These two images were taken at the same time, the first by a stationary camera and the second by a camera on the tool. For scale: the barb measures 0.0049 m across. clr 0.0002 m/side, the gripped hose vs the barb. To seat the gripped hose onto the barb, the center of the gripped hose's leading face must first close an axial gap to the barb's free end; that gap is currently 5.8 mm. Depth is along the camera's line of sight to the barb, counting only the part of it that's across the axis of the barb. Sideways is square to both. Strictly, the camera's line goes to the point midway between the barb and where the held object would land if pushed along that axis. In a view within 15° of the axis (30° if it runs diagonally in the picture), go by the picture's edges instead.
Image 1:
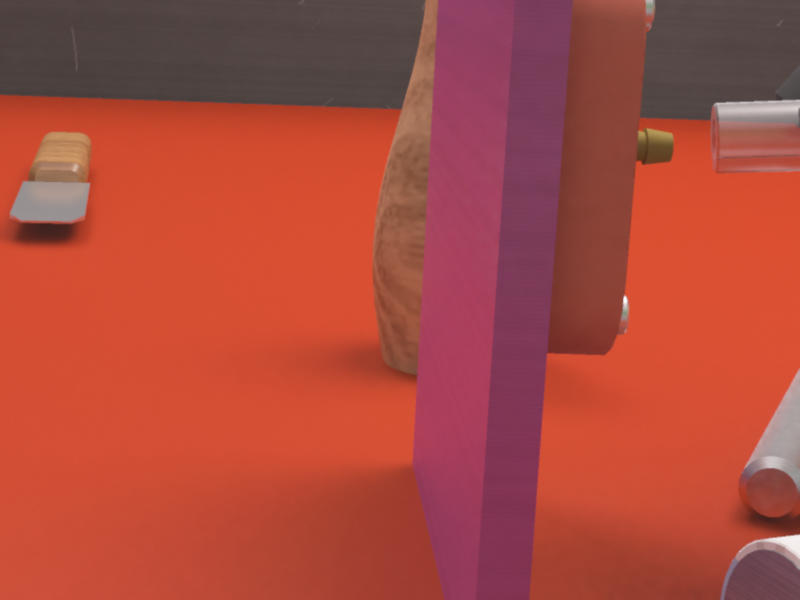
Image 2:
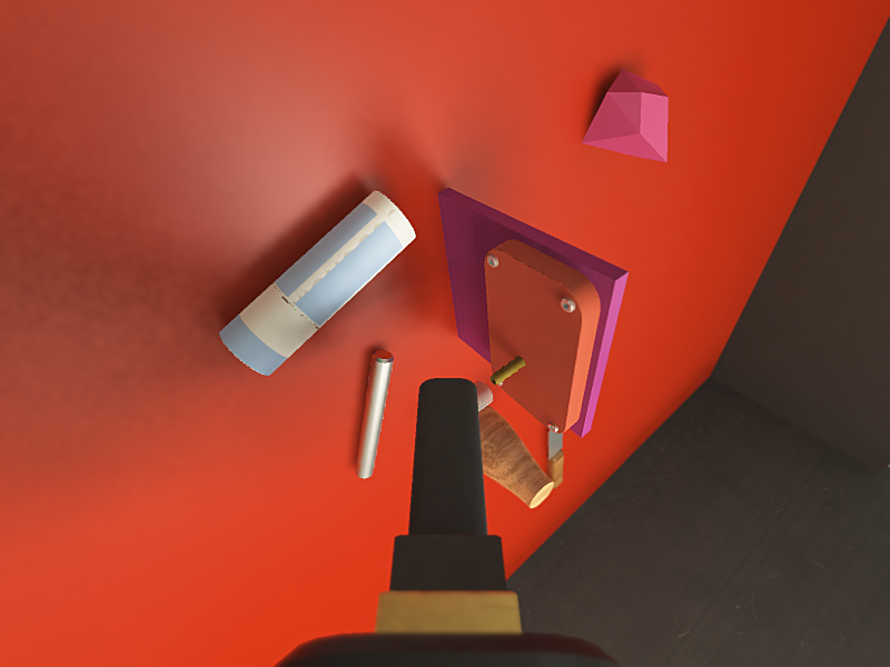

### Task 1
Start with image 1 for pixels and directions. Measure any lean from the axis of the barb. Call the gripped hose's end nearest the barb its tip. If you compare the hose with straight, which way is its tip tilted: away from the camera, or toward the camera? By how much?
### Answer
Away from the camera, 10 degrees
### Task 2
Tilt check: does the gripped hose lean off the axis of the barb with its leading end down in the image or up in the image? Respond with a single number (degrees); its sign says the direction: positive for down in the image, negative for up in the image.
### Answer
4
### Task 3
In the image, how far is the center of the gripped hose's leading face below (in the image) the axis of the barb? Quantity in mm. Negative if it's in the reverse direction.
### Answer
-1.5
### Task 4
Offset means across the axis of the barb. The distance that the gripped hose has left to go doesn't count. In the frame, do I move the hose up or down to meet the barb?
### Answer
down
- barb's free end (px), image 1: (670, 147)
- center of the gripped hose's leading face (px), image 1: (713, 138)
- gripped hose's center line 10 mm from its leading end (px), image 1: (790, 135)
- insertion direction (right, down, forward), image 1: [-1.00, -0.04, -0.08]
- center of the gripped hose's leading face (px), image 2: (484, 391)
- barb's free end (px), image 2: (493, 380)
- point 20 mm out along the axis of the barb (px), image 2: (452, 410)
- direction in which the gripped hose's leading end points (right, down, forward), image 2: [0.73, -0.43, 0.52]
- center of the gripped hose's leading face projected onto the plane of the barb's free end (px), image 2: (495, 383)
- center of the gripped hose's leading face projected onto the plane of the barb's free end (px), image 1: (671, 136)
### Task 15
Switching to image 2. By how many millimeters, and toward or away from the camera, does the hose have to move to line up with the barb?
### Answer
0.7 mm away from the camera.
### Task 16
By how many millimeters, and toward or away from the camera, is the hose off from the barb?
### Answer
0.7 mm toward the camera.
